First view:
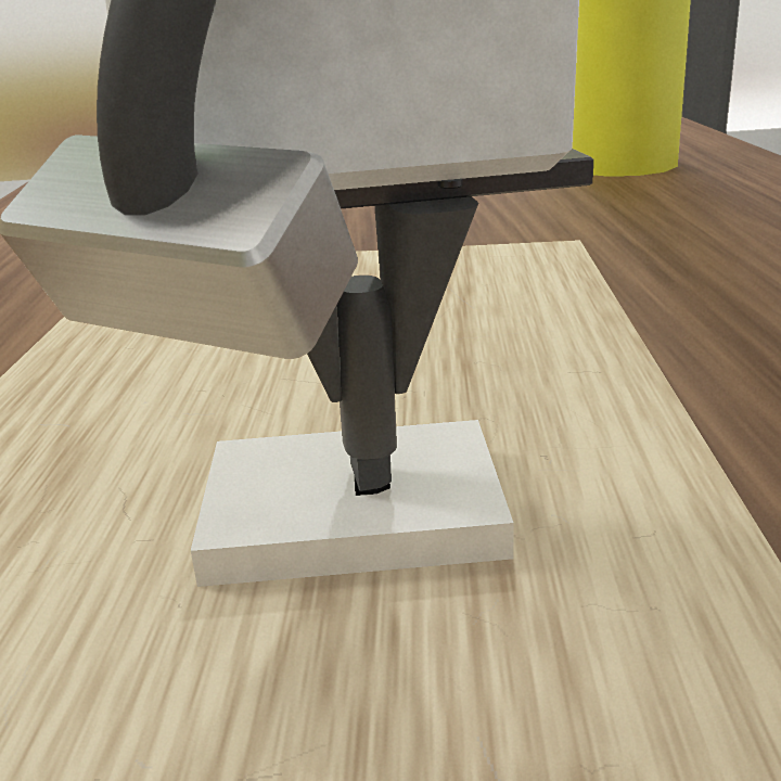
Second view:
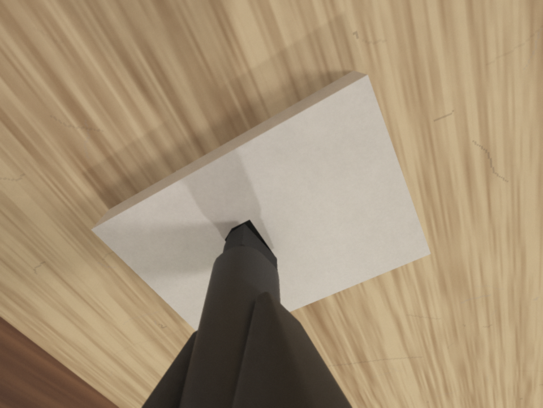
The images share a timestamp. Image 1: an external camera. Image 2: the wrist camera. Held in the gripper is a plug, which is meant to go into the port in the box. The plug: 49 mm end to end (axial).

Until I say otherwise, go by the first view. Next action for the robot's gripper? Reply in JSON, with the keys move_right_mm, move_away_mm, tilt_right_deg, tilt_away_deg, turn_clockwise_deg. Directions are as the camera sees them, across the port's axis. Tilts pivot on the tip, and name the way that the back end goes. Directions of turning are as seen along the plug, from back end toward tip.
{"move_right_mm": 0.0, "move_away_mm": 0.1, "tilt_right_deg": -1, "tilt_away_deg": 1, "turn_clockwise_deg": 8}
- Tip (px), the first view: (371, 475)
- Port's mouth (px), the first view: (371, 479)
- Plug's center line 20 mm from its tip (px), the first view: (366, 401)
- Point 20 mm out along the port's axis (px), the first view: (366, 406)
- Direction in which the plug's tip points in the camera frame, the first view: [0.04, 0.90, 0.44]
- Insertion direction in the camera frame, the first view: [0.06, 0.90, 0.42]
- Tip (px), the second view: (248, 248)
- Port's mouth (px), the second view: (248, 246)
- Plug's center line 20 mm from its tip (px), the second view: (243, 312)
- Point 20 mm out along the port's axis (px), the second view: (245, 308)
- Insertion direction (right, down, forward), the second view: [-0.04, -0.48, 0.88]
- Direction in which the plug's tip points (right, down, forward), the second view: [-0.02, -0.47, 0.88]
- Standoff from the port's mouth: 0.13 cm
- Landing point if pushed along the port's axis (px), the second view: (248, 245)
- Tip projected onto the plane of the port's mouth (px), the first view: (371, 480)
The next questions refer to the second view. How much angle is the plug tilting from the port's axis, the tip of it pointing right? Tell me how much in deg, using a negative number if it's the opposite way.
1
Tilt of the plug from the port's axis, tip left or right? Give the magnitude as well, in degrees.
1° right
